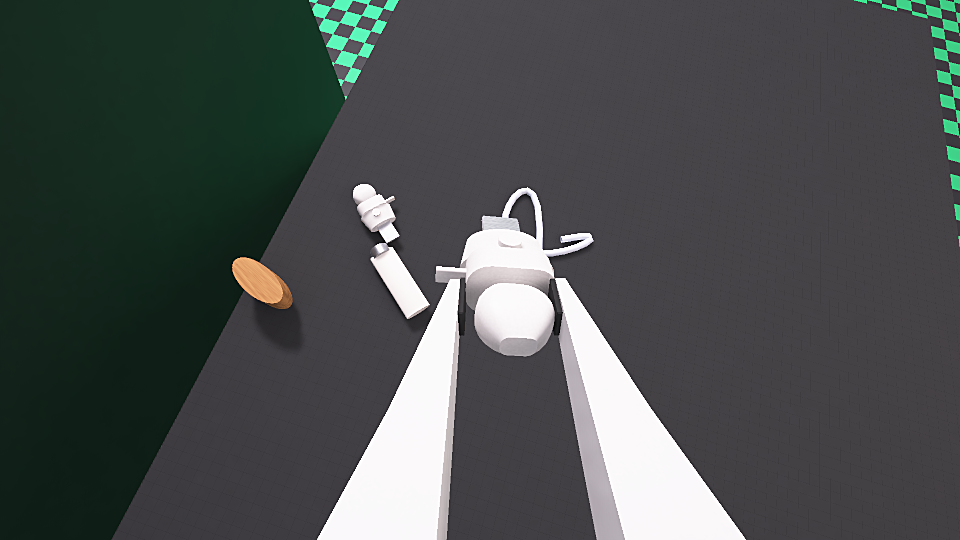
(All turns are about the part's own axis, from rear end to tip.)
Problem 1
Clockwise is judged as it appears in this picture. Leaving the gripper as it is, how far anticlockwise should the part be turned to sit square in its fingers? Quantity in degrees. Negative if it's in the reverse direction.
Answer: 7
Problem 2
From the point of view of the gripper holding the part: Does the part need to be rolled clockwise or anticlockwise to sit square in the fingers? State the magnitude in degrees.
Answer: 7° anticlockwise
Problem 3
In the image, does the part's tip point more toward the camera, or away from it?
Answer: away
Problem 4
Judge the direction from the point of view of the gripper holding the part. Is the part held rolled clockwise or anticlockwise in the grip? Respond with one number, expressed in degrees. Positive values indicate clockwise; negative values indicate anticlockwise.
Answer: 7
